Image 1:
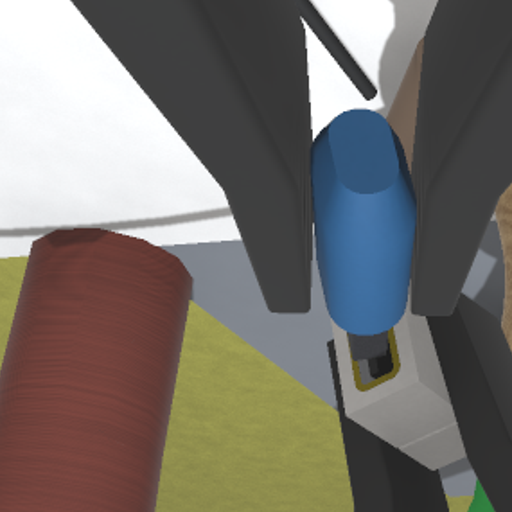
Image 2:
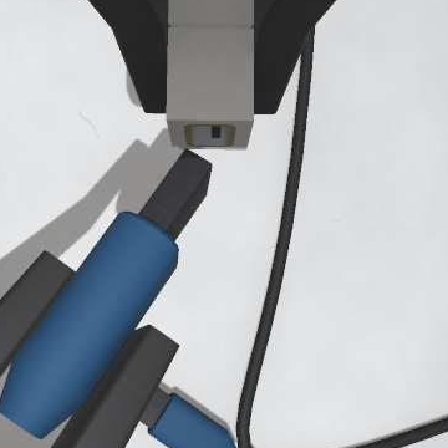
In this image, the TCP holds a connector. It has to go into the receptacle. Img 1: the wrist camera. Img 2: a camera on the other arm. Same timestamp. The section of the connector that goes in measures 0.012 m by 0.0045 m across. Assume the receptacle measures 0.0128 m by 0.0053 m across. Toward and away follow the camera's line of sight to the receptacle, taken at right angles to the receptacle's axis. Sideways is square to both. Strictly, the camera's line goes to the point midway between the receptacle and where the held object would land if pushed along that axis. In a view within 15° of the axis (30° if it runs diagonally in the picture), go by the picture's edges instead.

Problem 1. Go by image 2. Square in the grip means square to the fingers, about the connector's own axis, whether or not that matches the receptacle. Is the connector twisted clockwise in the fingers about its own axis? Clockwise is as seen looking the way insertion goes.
No

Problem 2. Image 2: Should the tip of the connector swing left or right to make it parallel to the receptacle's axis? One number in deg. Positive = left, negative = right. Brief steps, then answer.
Tip at [197, 171]
30 mm back along its center line: [72, 349]
If it were straight, that would be at [194, 387]
The difference has a component of 118.7 px left
At about 7.51 px/mm, that's 118.7 / 7.51 = 15.8 mm
Its rear end leans asin(15.8 / 30) = 32° that way, so its tip points right
Answer: +32

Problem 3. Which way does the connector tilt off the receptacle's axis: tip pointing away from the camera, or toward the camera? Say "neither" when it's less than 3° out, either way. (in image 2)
Away

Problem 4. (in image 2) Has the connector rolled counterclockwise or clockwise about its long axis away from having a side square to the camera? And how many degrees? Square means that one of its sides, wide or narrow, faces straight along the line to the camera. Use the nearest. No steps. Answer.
10° counterclockwise
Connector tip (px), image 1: [360, 317]
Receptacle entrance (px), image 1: [371, 339]
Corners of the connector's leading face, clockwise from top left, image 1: [335, 280], [368, 274], [386, 355], [353, 362]
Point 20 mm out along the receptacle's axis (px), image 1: [282, 272]
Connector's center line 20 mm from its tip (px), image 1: [361, 249]
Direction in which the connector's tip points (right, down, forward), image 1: [-0.04, 0.34, 0.94]
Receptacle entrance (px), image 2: [209, 136]
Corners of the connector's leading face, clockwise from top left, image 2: [185, 146], [213, 163], [207, 194], [182, 179]
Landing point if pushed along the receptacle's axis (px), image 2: [197, 136]
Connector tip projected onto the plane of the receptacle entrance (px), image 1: [382, 334]

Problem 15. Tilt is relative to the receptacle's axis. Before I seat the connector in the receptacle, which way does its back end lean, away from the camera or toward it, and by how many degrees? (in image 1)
Toward the camera, by 30 degrees.
